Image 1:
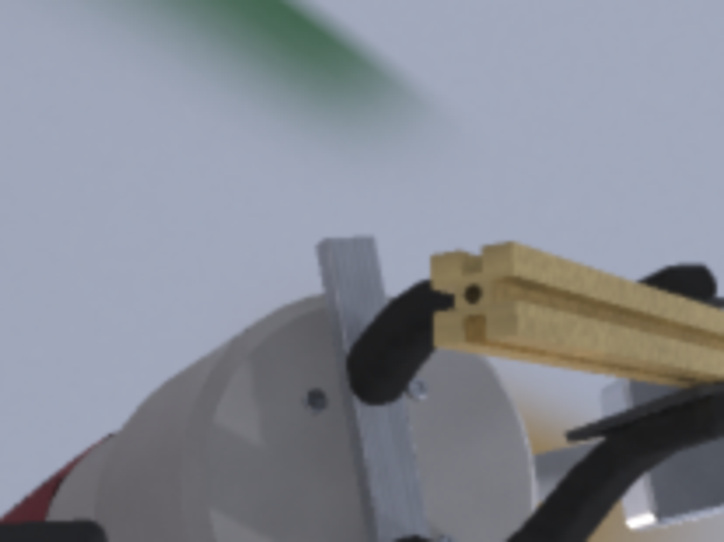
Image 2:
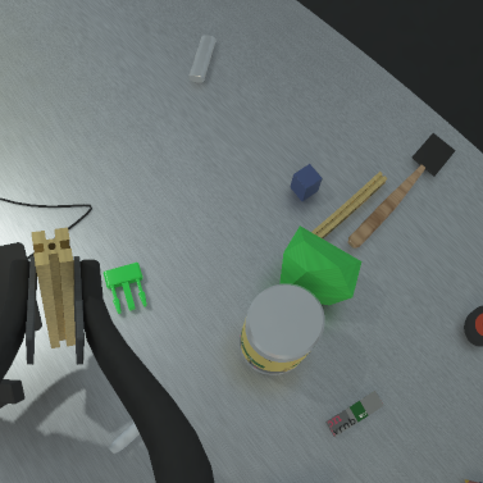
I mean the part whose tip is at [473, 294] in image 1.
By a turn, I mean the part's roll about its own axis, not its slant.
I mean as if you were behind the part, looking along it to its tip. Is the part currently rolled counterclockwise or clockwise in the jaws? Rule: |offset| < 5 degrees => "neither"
counterclockwise
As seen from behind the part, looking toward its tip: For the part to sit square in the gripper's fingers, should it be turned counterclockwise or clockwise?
clockwise
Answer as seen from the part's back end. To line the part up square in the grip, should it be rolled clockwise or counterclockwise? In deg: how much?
clockwise, 8 degrees
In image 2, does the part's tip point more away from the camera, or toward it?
away
